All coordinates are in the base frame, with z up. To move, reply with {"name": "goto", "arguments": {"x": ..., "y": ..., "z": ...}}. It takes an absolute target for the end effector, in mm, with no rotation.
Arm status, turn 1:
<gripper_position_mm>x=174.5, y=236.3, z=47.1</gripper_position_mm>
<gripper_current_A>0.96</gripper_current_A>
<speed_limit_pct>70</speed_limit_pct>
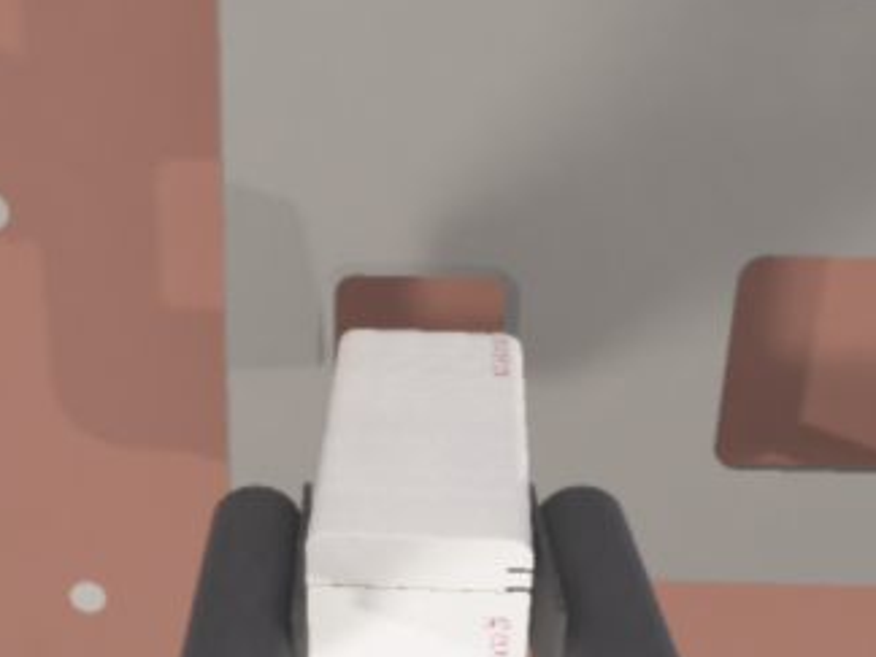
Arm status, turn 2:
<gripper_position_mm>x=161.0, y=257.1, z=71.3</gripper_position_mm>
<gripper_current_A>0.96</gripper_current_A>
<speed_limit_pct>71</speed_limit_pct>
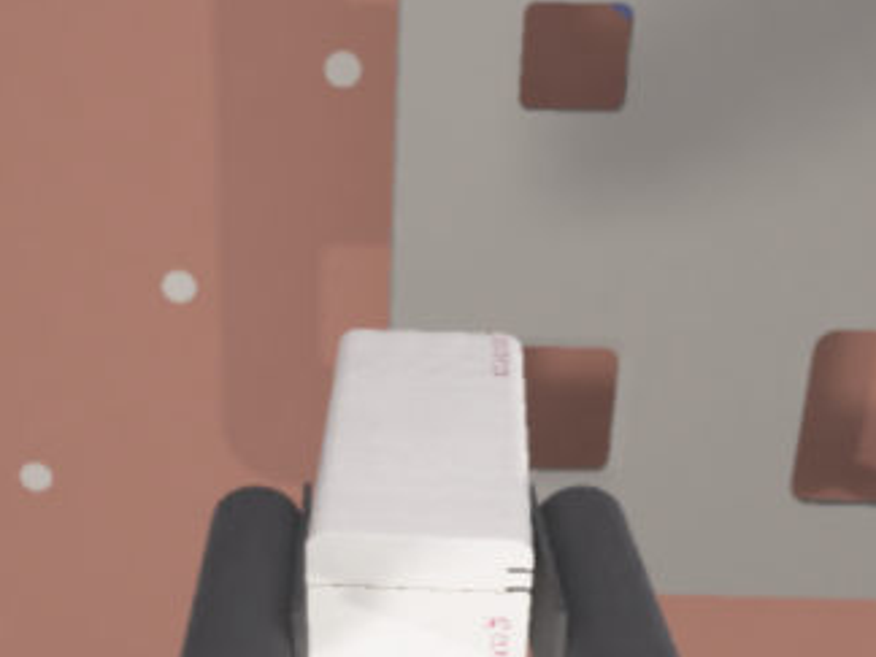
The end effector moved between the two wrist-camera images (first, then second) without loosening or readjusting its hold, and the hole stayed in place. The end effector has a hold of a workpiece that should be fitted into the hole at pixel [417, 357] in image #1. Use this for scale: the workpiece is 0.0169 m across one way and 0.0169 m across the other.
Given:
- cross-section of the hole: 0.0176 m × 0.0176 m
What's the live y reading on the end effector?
257.1

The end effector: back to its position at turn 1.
{"name": "goto", "arguments": {"x": 174.5, "y": 236.3, "z": 47.1}}

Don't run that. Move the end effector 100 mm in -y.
{"name": "goto", "arguments": {"x": 161.0, "y": 157.1, "z": 71.3}}

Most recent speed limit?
71%
